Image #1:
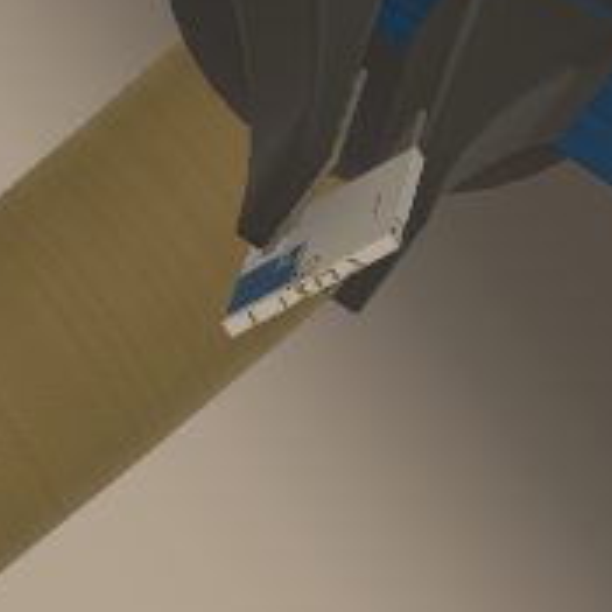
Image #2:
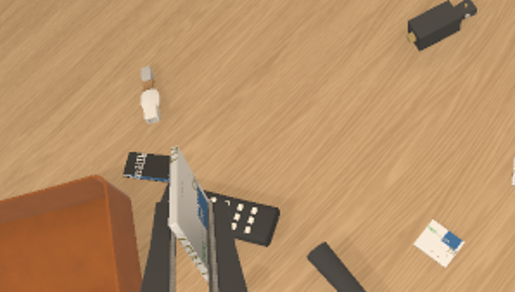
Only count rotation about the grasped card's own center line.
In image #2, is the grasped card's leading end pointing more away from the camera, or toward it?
Away
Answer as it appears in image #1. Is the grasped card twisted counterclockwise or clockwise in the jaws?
Clockwise
